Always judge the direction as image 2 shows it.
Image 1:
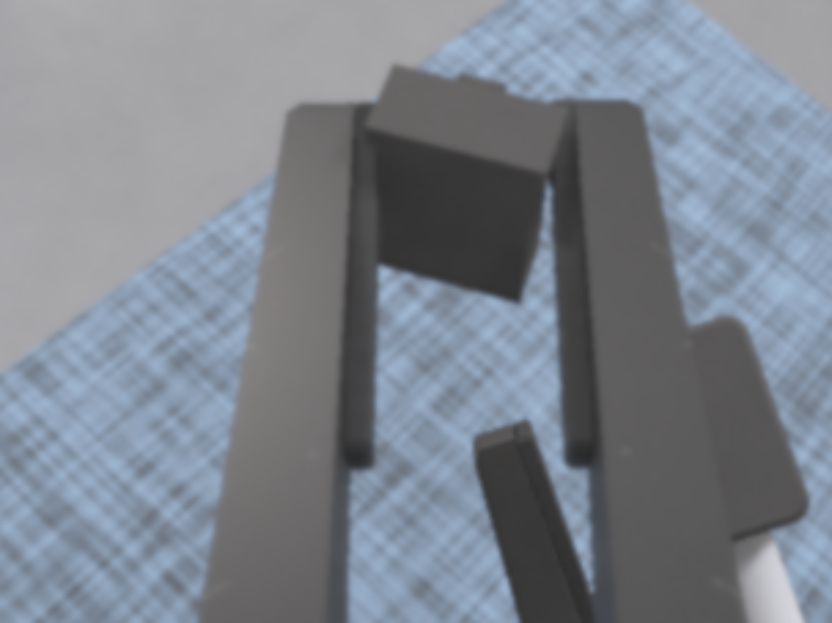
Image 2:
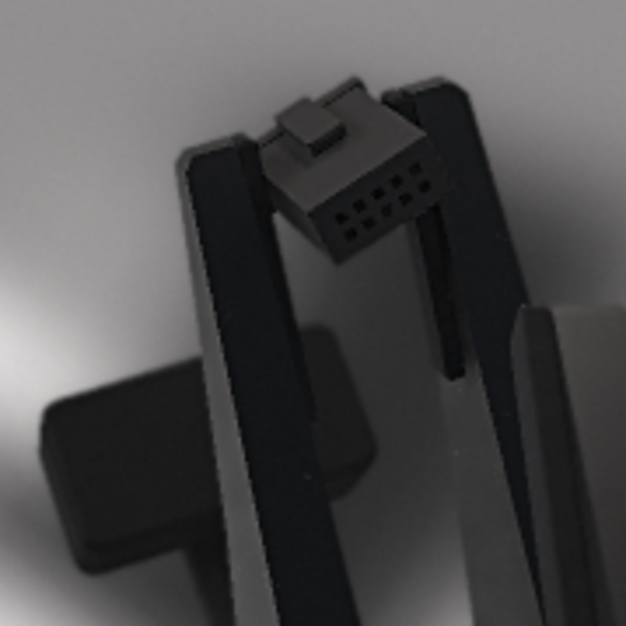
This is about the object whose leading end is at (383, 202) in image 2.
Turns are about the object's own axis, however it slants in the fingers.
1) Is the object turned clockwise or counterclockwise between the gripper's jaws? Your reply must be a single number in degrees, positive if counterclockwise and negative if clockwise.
+17.1
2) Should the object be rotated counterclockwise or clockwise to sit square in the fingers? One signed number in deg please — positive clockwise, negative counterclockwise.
+17.1
